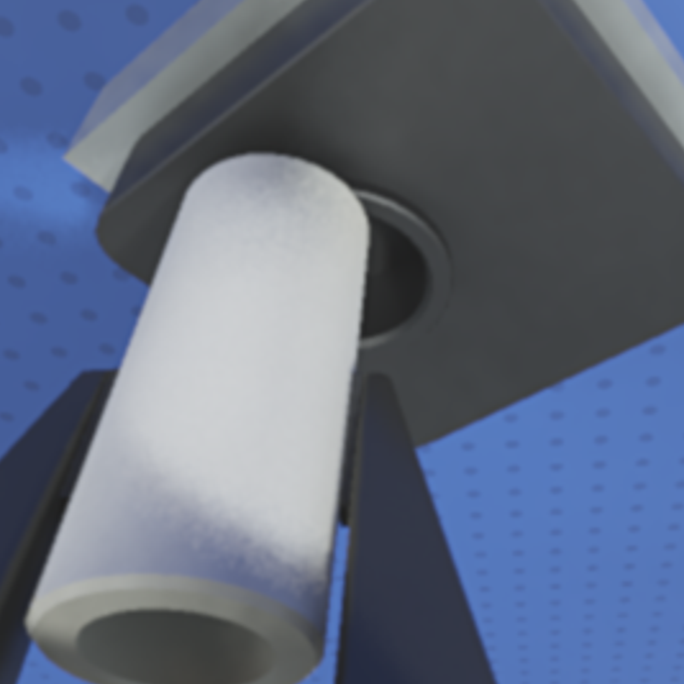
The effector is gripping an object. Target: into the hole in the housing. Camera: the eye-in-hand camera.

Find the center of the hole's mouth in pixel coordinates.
[333, 283]
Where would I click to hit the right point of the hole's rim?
[424, 299]
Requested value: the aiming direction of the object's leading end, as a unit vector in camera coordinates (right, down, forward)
[0.01, -0.66, 0.75]
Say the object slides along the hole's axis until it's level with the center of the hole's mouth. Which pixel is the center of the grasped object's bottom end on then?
[277, 221]
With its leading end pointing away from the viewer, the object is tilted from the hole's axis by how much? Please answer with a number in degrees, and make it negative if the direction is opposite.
0
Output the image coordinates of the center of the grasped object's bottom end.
[276, 229]
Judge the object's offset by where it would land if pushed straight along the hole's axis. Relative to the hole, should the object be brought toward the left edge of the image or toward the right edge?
It should be brought toward the right edge.
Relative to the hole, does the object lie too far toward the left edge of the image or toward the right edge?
It lies too far toward the left edge.
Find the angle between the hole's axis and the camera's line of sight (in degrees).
45°
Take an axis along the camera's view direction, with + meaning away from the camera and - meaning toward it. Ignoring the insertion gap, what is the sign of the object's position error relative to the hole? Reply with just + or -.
-
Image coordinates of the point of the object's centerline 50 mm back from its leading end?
[193, 582]
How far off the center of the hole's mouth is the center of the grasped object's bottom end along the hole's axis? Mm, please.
1.7 mm
